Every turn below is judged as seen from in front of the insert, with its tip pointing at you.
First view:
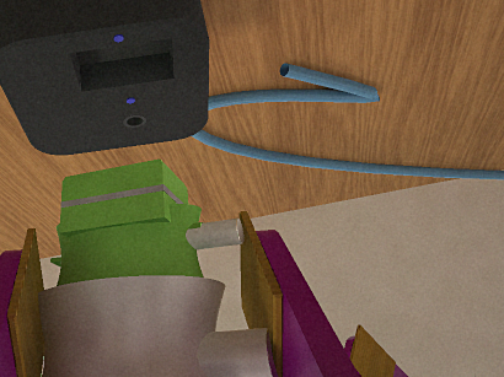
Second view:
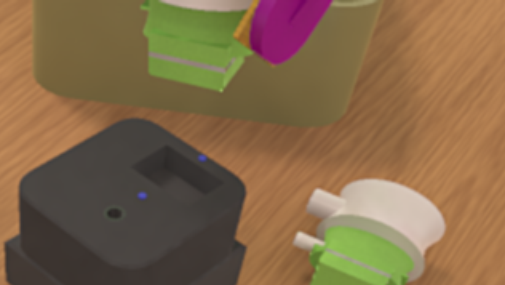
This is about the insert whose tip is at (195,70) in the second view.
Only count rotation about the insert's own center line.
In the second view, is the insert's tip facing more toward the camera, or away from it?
away
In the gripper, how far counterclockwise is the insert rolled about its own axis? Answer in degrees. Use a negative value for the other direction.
-22
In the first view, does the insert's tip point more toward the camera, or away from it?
away
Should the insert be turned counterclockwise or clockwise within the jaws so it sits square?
counterclockwise
